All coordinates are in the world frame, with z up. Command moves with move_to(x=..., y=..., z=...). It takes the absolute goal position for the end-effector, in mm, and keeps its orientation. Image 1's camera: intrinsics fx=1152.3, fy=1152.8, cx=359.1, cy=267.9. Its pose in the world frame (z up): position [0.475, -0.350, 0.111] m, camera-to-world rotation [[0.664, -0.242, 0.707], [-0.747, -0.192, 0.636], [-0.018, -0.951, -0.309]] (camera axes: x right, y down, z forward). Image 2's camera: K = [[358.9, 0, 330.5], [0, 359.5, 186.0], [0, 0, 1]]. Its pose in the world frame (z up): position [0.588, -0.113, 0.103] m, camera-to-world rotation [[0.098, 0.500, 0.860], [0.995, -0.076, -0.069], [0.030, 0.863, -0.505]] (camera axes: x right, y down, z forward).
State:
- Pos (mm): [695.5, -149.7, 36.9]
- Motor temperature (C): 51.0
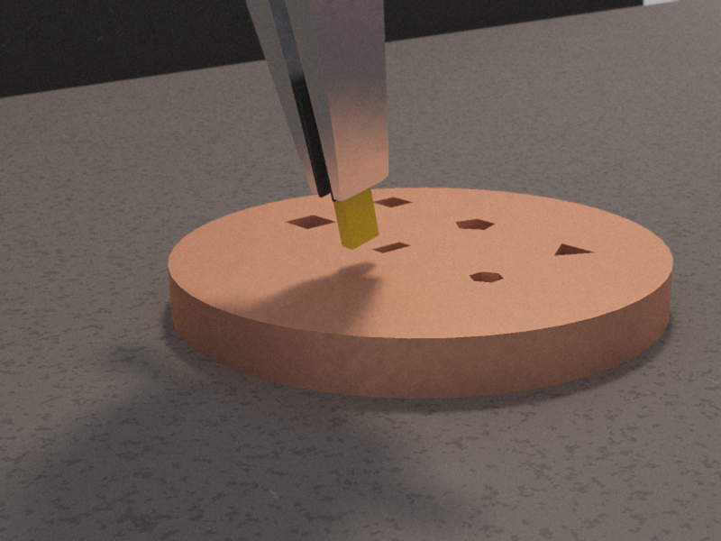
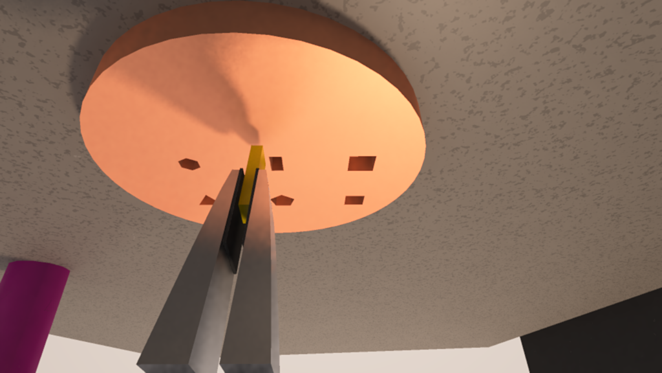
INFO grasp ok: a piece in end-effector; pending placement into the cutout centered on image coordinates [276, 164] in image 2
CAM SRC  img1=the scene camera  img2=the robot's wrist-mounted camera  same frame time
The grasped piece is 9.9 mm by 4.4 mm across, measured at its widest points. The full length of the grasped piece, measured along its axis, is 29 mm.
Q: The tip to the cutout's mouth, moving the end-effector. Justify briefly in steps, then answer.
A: Now at [695.5, -149.7, 36.9]
Move by [16.2, 2.9, -6.3]
x: 695.5 + 16.2 = 711.7
y: -149.7 + 2.9 = -146.8
z: 36.9 - 6.3 = 30.6
Answer: move_to(x=711.7, y=-146.8, z=30.6)
